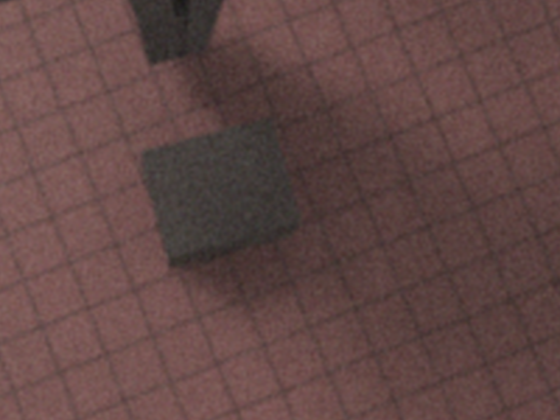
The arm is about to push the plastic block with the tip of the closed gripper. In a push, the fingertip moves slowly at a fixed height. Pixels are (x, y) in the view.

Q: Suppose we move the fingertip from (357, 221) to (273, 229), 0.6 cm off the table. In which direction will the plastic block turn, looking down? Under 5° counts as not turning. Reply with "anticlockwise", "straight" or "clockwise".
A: clockwise
